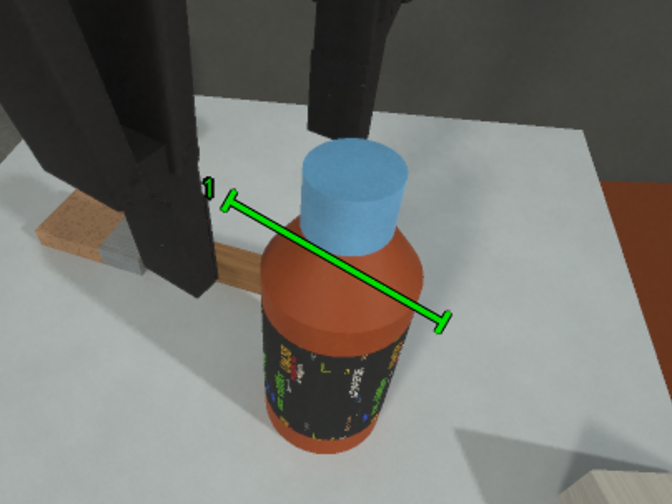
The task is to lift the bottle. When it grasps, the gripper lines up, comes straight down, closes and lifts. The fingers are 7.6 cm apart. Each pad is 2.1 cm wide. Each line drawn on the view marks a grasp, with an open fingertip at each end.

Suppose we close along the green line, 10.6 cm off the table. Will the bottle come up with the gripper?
Yes.
